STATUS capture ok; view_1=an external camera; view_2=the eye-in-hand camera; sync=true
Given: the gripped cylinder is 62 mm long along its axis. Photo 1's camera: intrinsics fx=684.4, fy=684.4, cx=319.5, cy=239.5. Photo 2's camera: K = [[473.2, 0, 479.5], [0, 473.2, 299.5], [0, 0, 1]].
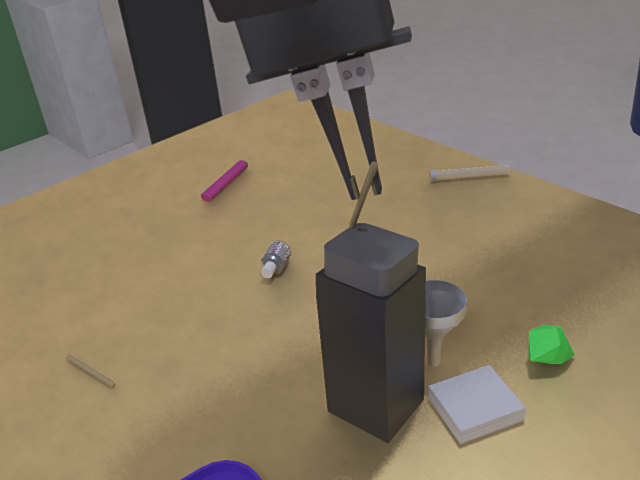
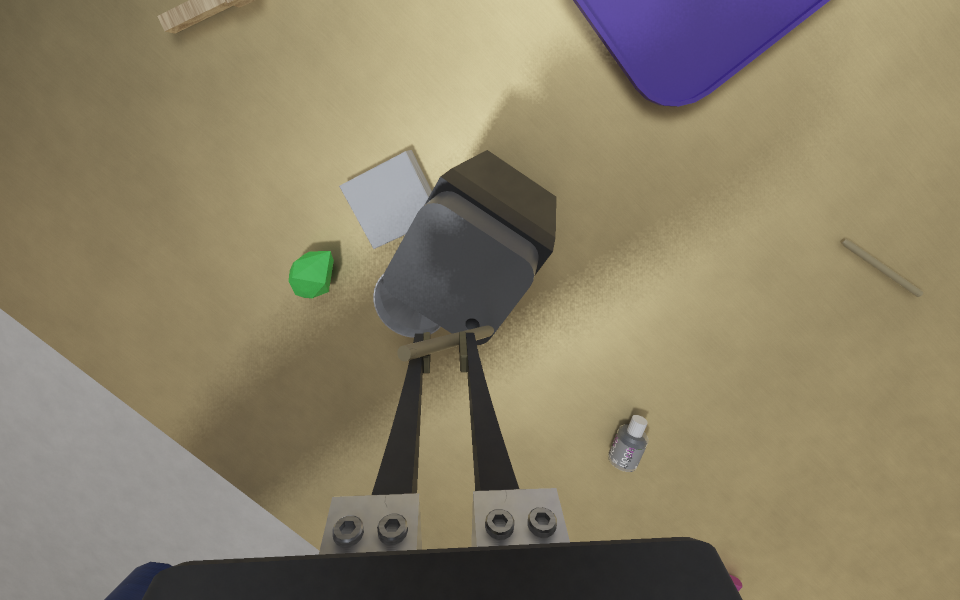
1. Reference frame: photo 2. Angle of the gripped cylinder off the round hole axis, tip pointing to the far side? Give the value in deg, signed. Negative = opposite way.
16
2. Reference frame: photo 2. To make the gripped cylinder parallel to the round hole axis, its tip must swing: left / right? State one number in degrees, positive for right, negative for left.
-20
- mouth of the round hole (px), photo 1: [362, 229]
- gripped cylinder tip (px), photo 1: [351, 227]
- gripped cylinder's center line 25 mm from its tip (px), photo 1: [360, 203]
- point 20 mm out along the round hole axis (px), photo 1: [363, 203]
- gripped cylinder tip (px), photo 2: [490, 330]
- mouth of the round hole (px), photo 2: [472, 325]
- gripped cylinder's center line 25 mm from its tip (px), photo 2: [462, 337]
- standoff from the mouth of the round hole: 1.2 mm
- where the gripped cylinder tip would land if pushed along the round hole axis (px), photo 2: [491, 328]
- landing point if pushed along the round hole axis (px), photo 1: [351, 228]
